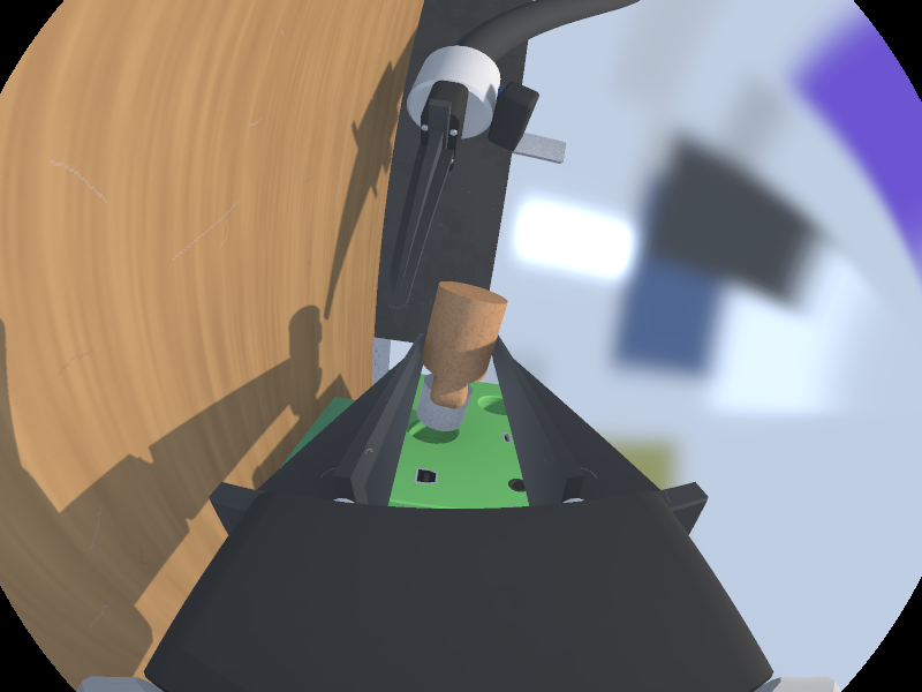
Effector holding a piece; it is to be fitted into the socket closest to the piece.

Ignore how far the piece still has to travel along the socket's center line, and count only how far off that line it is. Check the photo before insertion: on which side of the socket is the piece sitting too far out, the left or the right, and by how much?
The right, 2.5 mm

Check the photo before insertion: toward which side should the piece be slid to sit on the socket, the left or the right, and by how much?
The left, 2.5 mm

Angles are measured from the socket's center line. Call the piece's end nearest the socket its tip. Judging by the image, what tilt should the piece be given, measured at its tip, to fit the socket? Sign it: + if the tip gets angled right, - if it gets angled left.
6°

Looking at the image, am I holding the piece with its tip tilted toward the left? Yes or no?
Yes

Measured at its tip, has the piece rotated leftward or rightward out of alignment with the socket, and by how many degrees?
Leftward, 6°

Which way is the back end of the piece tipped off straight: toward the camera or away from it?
The back end is tipped toward the camera.
